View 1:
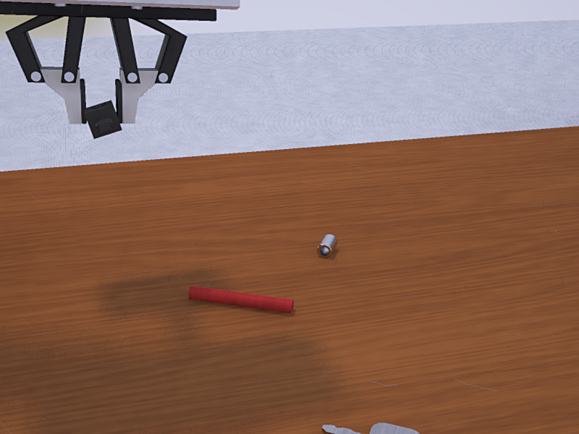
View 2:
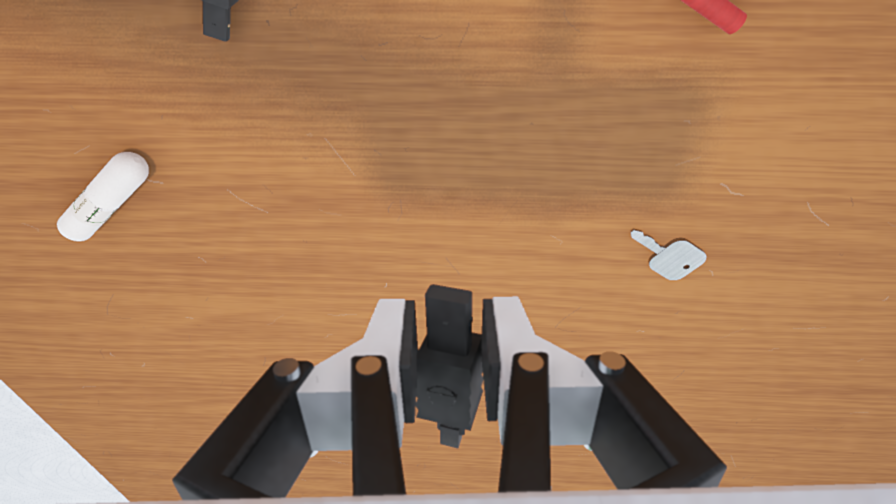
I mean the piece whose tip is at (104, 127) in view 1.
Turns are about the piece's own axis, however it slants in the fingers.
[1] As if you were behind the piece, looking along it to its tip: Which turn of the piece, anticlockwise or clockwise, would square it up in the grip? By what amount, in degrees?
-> 18° anticlockwise

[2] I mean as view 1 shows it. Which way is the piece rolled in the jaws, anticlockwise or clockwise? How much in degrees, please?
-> 18° anticlockwise

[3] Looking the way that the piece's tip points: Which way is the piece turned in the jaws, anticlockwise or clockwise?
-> clockwise

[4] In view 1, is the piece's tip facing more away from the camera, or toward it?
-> toward

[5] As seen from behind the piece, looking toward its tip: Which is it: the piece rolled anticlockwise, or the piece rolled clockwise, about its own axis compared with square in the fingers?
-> clockwise
